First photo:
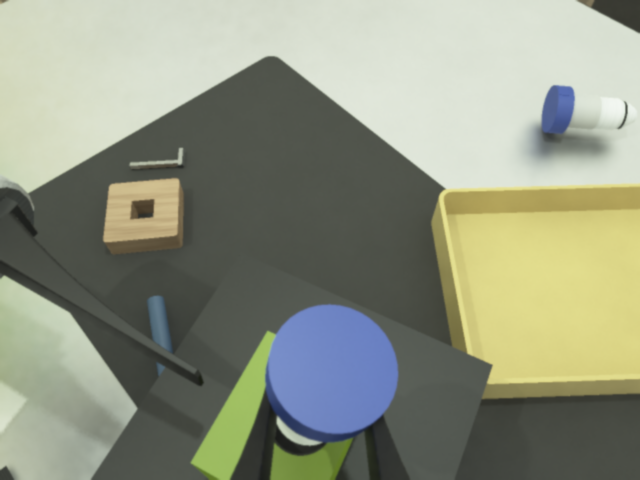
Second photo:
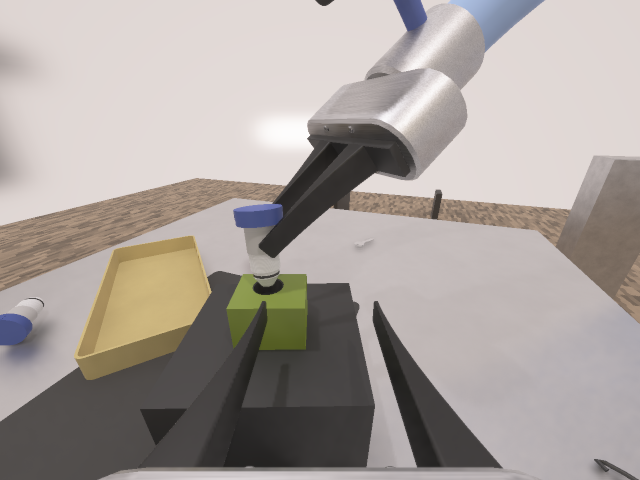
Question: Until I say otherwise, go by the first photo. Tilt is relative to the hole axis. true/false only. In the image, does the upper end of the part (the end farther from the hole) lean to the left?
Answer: false
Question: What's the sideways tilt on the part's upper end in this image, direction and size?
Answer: Right, 9°
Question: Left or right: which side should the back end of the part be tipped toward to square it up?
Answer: Left
